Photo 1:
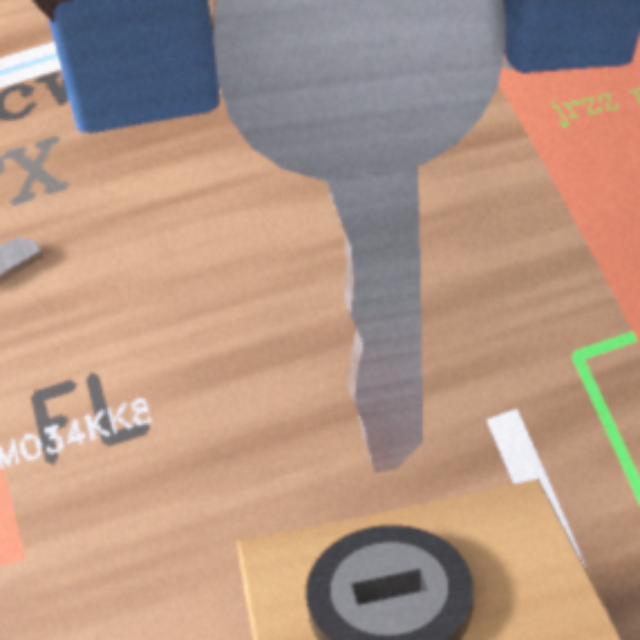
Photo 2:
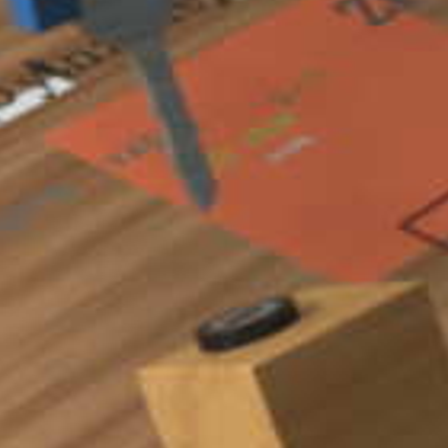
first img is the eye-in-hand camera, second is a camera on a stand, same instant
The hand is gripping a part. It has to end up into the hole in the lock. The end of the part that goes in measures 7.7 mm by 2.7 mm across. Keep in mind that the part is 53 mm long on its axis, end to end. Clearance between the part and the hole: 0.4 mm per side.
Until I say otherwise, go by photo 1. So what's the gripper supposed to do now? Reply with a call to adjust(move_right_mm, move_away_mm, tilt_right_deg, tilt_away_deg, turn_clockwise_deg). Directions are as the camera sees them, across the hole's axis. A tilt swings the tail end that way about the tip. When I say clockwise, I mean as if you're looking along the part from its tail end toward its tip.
adjust(-0.1, 0.1, 0, 0, 0)

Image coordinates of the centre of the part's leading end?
(382,462)

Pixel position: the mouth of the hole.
(389,587)

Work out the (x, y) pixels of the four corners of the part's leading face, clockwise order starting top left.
(368,455), (390,451), (397,468), (374,473)

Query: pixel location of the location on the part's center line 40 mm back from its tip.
(361,72)

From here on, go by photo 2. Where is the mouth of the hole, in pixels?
(244,316)

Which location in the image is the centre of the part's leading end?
(203,210)

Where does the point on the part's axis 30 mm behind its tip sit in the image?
(143,52)

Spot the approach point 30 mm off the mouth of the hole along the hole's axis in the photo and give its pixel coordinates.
(184,162)

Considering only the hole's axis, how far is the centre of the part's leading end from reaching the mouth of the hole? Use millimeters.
21 mm

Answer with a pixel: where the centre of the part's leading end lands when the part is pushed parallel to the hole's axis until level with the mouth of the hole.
(244,315)

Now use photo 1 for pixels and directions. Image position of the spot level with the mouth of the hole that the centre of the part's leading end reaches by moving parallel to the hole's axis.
(389,587)
